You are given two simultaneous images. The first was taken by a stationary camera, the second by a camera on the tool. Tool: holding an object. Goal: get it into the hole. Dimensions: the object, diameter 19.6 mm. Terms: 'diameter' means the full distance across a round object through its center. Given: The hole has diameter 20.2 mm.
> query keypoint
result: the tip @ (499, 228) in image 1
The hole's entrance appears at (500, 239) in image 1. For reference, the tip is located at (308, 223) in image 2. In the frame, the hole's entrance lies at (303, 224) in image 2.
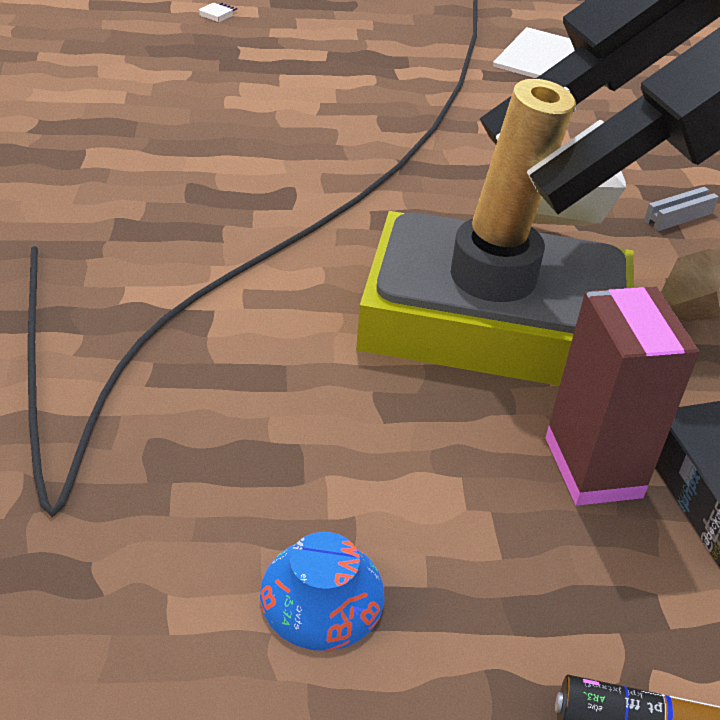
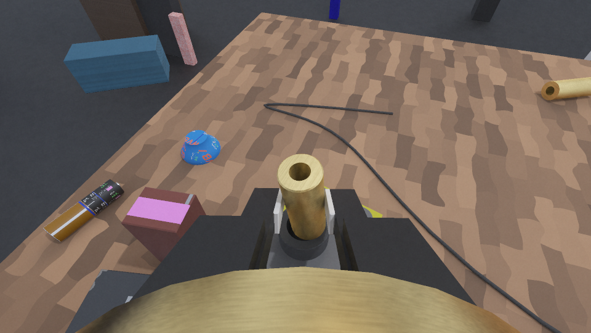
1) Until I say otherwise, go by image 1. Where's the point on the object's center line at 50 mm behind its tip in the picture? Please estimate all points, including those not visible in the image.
(543, 100)
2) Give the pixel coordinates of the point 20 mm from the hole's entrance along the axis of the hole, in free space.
(510, 189)
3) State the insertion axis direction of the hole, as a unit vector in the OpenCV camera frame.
[-0.07, 0.74, 0.66]
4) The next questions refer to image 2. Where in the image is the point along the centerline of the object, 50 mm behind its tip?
(300, 174)
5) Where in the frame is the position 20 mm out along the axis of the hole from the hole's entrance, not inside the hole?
(304, 206)
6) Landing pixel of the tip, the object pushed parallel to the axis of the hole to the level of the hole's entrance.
(308, 225)
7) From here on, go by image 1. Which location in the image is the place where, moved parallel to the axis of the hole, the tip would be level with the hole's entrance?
(498, 235)
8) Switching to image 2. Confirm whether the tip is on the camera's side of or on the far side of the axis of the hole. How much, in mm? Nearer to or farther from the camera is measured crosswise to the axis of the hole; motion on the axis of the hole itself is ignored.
camera's side, 0.5 mm
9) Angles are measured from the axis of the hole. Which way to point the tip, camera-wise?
Toward the camera.
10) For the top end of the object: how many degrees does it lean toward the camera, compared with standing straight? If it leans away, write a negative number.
+5°
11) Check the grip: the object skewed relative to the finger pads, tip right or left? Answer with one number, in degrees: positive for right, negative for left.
5
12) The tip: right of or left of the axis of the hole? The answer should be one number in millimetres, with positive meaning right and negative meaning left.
2.6
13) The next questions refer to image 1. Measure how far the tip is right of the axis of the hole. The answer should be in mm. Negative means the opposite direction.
-0.9
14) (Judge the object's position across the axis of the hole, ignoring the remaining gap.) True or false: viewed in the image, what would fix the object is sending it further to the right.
True
